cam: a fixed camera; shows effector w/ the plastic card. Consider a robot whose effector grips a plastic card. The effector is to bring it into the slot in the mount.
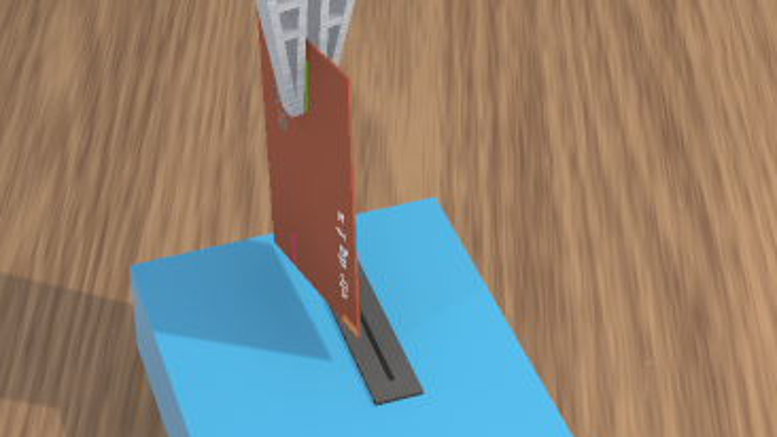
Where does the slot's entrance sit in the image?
(359, 313)

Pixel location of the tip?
(315, 287)

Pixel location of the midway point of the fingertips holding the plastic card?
(305, 105)

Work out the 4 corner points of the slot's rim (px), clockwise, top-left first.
(327, 252), (332, 251), (394, 378), (388, 379)

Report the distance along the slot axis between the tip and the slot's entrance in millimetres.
4.4 mm

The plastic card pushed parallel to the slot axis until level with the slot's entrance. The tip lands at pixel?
(315, 297)

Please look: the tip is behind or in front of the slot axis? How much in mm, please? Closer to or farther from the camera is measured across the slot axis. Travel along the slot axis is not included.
behind, 5.6 mm

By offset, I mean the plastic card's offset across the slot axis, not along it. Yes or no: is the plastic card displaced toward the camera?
No

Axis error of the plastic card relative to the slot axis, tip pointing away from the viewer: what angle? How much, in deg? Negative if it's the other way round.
-9

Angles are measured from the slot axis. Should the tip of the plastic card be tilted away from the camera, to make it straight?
Yes

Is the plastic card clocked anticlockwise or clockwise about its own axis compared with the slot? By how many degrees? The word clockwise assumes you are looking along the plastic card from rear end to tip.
anticlockwise, 9°

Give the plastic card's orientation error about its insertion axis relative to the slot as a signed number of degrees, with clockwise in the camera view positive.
-9°
